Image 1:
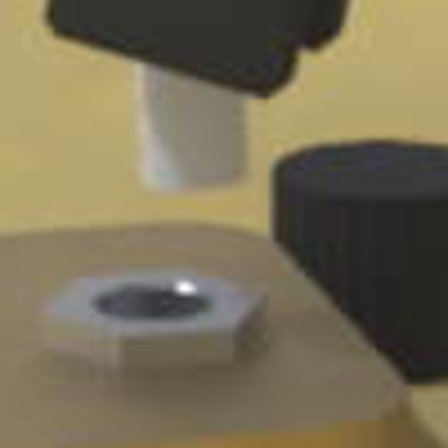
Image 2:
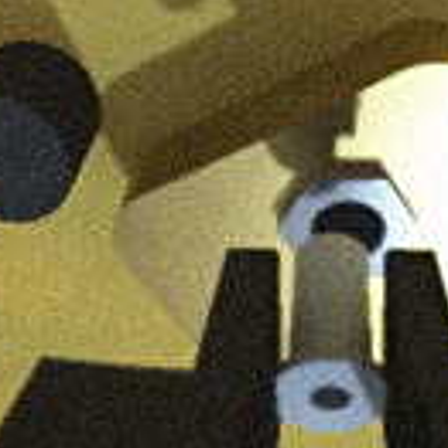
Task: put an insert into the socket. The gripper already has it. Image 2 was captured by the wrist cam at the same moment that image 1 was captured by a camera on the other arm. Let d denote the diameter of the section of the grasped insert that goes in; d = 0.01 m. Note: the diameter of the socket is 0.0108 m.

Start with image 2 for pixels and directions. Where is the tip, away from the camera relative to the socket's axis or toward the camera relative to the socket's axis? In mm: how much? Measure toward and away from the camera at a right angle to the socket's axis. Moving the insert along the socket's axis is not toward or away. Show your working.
Image 2: tip at [331, 260], socket at [348, 231]
Image 1: tip at [196, 177], socket at [154, 302]
Let g be the gap along the axis, d the offset away from image 2's camera, and s the offset to the right in image 2
s ≈ -2.4 mm
In image 2 it looks 4.0 mm out along the axis: 0.6 g + 0.8 d + 0.01 s = 4.0
In image 1 it looks 11.1 mm out along the axis: 0.96 g + 0.08 d - 0.28 s = 11.1
Solving: g = 11.1 mm, d = -3.3 mm
So: toward, 3.3 mm
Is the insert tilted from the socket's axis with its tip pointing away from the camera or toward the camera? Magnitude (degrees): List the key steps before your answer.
If it were straight, the insert would be seen about 39° from end-on
It's seen about 42° from end-on
Its rear end leans 42 - 39 = 3° away from the camera, so its tip points toward the camera
So: toward, 3 deg
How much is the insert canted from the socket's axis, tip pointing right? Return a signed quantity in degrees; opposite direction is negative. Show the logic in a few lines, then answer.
Tip at [331, 260]
20 mm back along its center line: [330, 369]
If it were straight, that would be at [331, 364]
The difference has a component of 1.0 px left
At about 8.73 px/mm, that's 1.0 / 8.73 = 0.1 mm
Its rear end leans asin(0.1 / 20) = 0° that way
So: 0
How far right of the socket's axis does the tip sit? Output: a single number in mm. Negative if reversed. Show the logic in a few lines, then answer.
Tip at [331, 260], socket at [348, 231]
Gap along the axis ≈ 11.2 mm
Pushed straight in, it lands at [331, 213]
Its miss has a component of 16.7 px left
Scale that way ≈ 6.88 px/mm
Offset = 16.7 / 6.88 = 2.4 mm
So: -2.4
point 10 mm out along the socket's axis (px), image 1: [154, 194]
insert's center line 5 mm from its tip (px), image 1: [193, 123]
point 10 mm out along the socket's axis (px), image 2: [349, 273]
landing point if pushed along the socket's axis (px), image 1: [196, 296]
